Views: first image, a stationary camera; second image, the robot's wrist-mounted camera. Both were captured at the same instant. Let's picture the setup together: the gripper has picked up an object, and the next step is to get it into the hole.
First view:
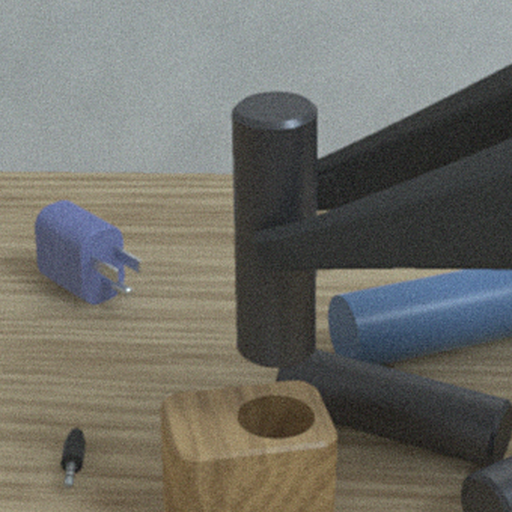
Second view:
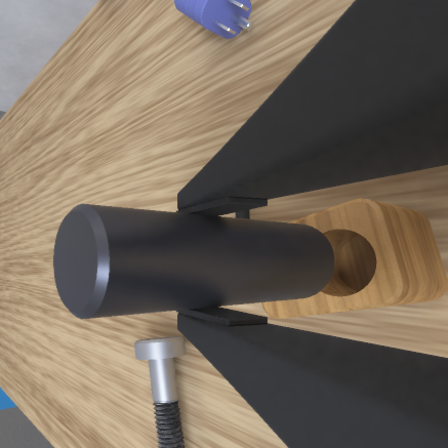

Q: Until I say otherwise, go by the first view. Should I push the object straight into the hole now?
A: Yes. It's lined up and straight, so push it straight in.
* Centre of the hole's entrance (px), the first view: (275, 416)
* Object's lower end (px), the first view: (276, 349)
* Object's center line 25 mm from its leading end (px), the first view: (275, 284)
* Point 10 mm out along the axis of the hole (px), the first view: (276, 392)
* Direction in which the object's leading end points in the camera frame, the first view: [0.06, 0.86, 0.51]
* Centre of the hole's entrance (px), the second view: (337, 262)
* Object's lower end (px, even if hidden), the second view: (297, 261)
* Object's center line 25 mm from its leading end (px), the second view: (252, 261)
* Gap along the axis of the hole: 0.027 m
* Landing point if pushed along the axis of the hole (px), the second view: (336, 262)
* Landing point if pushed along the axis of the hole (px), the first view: (275, 416)

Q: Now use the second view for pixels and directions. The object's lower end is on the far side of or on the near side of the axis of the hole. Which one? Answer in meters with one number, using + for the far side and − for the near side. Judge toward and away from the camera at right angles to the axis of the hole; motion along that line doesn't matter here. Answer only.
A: 0.000
